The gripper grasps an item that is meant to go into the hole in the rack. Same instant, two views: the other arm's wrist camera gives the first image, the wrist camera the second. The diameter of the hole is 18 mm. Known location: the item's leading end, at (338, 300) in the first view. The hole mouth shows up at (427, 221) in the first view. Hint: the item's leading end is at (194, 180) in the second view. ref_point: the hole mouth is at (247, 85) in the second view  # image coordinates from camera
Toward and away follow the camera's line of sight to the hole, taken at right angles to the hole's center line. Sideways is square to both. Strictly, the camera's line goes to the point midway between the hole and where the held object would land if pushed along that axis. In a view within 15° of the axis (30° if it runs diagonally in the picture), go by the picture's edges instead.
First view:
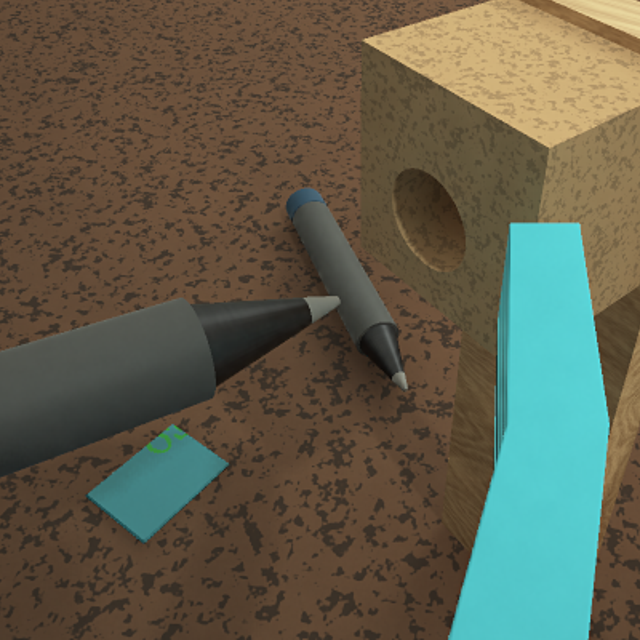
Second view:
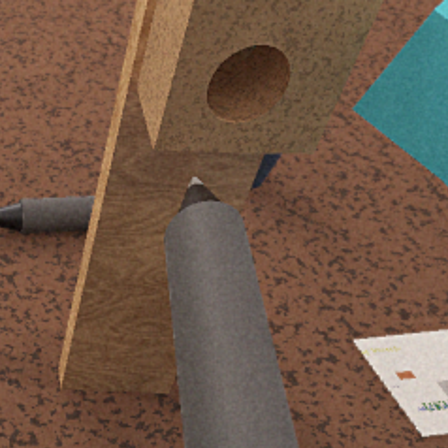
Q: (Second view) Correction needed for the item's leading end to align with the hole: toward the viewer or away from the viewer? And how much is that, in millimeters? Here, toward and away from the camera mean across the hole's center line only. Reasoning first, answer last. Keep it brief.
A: The second view: leading end at (194, 180), hole at (247, 85)
The first view: leading end at (338, 300), hole at (427, 221)
Let g be the gap along the axis, d the offset away from the second view's camera, and s the offset to the right in the second view
s ≈ -17.3 mm
In the second view it looks 12.6 mm out along the axis: 0.52 g + 0.85 d + 0.07 s = 12.6
In the first view it looks 19.8 mm out along the axis: 0.84 g + 0.11 d - 0.54 s = 19.8
Solving: g = 11.2 mm, d = 9.4 mm
Final answer: toward, 9.4 mm

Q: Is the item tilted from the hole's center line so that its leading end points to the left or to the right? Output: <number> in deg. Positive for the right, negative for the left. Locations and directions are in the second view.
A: 3

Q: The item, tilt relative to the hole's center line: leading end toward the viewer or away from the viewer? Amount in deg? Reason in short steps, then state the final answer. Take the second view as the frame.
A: Leading end at (194, 180)
50 mm back along its center line: (214, 301)
If it were straight, that would be at (237, 320)
The difference has a component of 24.0 px toward the viewer
At about 3.6 px/mm, that's 24.0 / 3.6 = 6.7 mm
Its tail end leans asin(6.7 / 50) = 8° that way, so its leading end points away from the viewer
Final answer: away, 8°
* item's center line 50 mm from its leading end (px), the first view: (24, 405)
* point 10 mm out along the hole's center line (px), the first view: (378, 244)
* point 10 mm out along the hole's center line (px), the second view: (257, 107)
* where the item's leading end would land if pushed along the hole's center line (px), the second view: (186, 154)
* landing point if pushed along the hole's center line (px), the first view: (389, 274)

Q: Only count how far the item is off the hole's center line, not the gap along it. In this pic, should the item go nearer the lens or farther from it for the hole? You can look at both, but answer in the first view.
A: Nearer

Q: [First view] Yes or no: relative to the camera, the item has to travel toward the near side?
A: Yes

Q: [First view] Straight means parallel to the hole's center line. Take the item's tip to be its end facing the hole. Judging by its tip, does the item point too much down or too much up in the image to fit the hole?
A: down
